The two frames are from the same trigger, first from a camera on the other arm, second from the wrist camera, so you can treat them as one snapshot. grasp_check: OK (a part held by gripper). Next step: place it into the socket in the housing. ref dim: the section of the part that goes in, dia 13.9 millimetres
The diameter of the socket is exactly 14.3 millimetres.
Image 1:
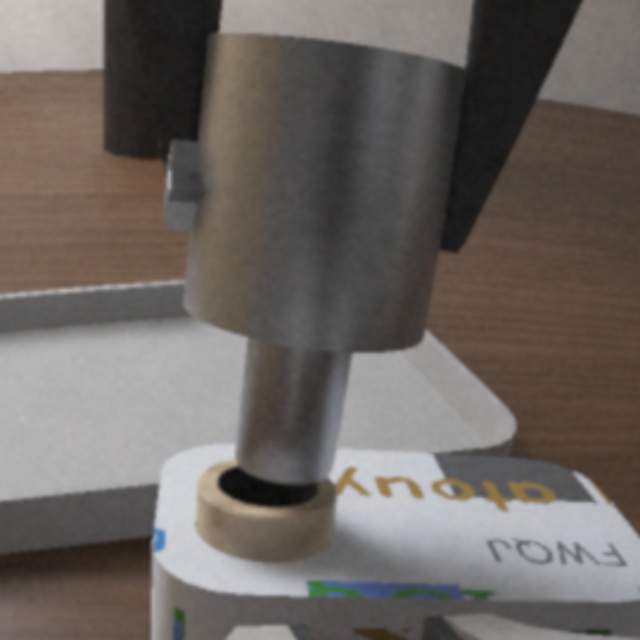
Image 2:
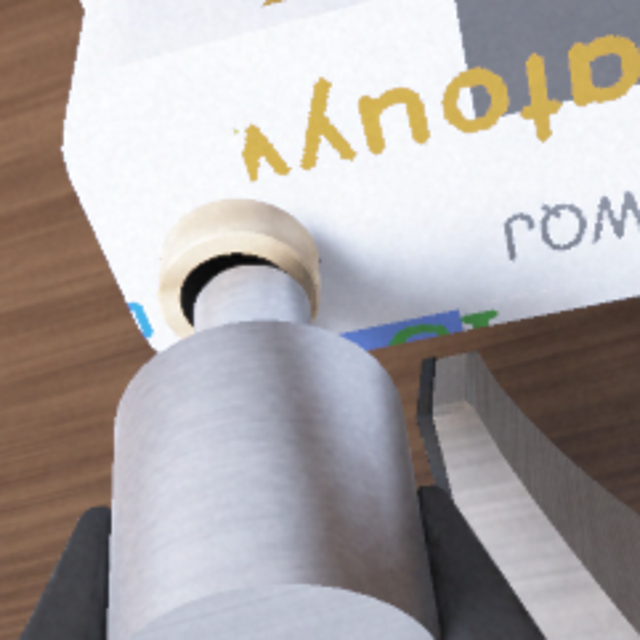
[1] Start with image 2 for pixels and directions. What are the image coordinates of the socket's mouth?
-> (238, 300)

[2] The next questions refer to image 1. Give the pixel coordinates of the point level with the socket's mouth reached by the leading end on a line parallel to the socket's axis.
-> (281, 483)

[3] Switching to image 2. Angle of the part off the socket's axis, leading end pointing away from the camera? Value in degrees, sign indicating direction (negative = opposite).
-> 1

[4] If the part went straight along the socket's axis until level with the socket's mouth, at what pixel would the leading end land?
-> (252, 294)

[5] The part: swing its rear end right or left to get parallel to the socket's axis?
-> left

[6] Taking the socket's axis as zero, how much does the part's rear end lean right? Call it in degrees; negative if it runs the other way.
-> 3

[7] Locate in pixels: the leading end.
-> (252, 310)

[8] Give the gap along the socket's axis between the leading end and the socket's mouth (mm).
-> 3.0

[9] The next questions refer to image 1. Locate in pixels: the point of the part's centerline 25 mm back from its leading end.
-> (308, 286)

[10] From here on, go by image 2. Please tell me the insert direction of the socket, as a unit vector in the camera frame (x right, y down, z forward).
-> [0.00, -0.78, 0.62]

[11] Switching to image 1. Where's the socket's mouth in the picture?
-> (267, 484)

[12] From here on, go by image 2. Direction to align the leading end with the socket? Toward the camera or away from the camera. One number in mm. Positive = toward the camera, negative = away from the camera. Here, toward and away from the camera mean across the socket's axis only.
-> -1.1

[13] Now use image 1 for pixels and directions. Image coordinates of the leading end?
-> (283, 463)

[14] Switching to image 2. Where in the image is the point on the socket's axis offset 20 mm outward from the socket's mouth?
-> (234, 417)
